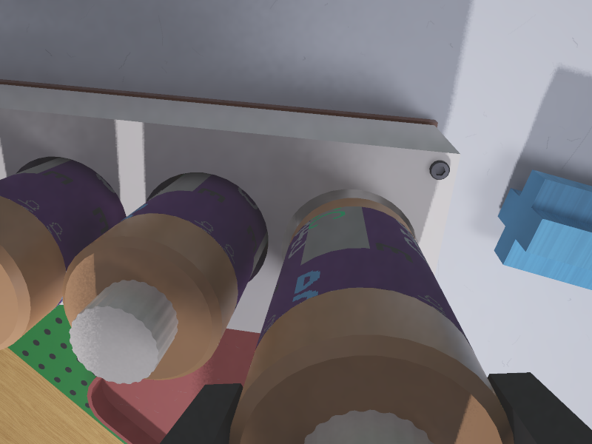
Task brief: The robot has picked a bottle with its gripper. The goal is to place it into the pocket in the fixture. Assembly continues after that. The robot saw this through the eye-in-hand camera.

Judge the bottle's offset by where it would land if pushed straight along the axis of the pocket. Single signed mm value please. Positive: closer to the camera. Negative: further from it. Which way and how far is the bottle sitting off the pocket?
1.0
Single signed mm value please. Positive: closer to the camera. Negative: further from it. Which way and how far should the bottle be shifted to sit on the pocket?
-1.0
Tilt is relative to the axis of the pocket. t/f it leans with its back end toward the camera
true
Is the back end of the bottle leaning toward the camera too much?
Yes
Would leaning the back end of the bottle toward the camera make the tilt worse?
Yes
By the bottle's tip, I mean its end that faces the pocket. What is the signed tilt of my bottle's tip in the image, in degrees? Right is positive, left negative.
-2.4°
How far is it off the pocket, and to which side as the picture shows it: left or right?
1.1 mm to the right
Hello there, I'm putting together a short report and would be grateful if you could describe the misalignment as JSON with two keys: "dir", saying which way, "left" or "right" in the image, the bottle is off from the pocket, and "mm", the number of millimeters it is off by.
{"dir": "right", "mm": 1.1}
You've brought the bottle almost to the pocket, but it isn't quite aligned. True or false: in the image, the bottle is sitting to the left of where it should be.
False
